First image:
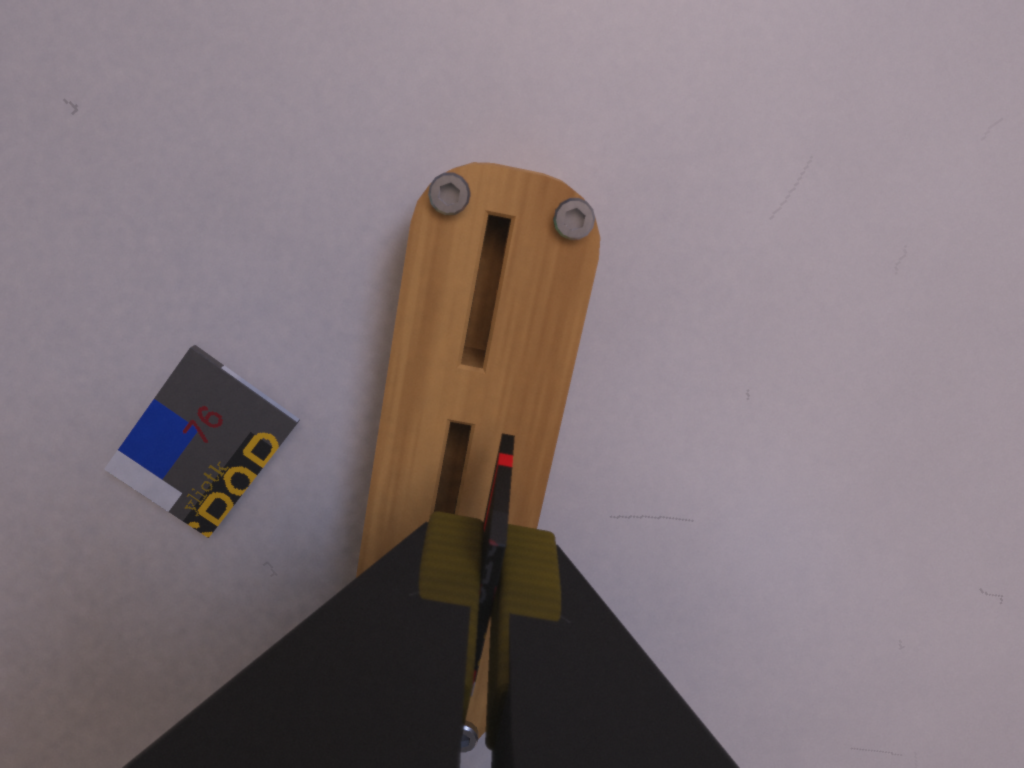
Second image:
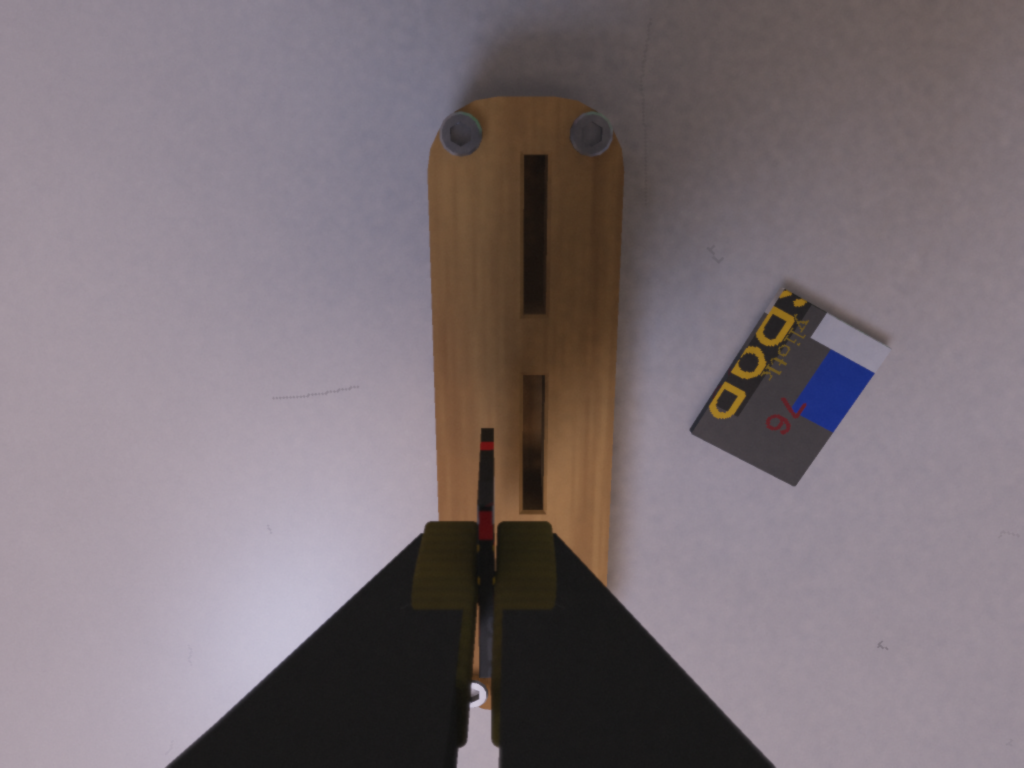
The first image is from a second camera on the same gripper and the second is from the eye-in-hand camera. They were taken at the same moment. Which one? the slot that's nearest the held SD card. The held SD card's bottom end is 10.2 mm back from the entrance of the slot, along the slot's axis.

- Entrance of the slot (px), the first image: [448, 490]
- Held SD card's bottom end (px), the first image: [494, 498]
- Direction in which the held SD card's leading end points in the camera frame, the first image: [0.04, -0.36, 0.93]
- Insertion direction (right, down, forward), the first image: [0.00, -0.30, 0.95]
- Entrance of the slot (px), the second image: [533, 445]
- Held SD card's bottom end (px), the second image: [488, 497]
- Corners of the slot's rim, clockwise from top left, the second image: [523, 375], [545, 375], [543, 511], [522, 511]
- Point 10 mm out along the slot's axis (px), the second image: [535, 468]
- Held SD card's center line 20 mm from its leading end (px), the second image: [487, 551]
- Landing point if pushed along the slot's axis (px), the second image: [489, 471]
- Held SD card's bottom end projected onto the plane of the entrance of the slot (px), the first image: [495, 472]
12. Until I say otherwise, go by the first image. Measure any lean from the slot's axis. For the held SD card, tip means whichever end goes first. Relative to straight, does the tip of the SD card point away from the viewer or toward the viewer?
toward
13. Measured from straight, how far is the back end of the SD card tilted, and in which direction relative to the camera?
4°, away from the camera
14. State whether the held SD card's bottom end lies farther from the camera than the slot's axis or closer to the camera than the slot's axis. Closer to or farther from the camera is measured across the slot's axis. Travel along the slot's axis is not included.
Closer
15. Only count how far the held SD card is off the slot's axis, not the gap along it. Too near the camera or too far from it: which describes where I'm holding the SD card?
Too near the camera.
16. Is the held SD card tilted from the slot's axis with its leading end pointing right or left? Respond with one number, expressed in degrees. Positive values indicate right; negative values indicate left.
2
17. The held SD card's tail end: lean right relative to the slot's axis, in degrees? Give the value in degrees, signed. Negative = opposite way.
-2
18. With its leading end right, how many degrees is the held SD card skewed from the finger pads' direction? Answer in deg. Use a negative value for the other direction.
1
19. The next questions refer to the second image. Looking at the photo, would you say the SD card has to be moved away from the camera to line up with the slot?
No
